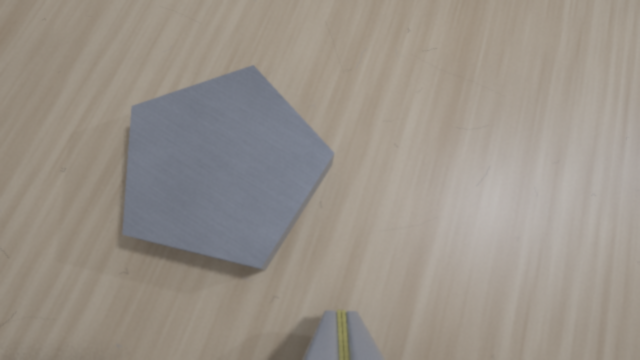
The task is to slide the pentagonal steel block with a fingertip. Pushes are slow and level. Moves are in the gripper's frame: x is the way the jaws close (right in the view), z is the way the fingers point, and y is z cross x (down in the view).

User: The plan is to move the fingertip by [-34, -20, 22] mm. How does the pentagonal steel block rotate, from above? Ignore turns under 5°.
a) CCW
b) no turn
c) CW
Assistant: c
